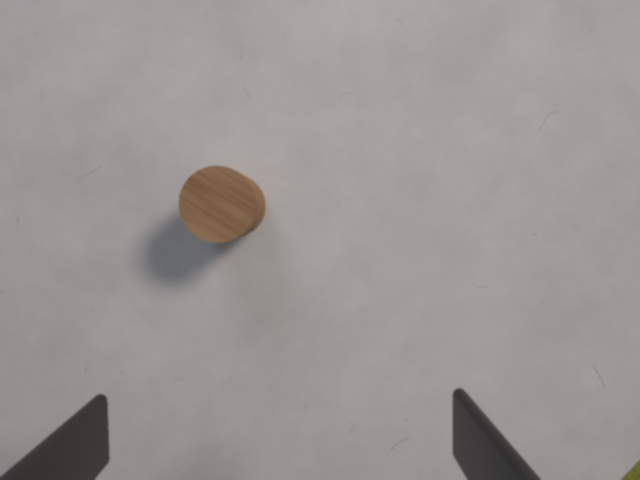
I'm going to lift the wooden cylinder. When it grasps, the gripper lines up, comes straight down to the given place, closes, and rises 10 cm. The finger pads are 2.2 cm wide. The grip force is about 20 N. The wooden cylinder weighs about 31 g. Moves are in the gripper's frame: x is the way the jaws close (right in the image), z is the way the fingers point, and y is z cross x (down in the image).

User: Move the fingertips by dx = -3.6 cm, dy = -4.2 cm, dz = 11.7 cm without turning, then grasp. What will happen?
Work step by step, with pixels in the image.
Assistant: Open fingertips: (131, 256) and (323, 254)
Their height above the table: 1.9 cm
Way in: clear.
The fingers overlap it by 3.0 cm from their tips.
They meet a corner or a slope.
That's too steep for friction to hold.
Answer: It slips out as the fingers close.
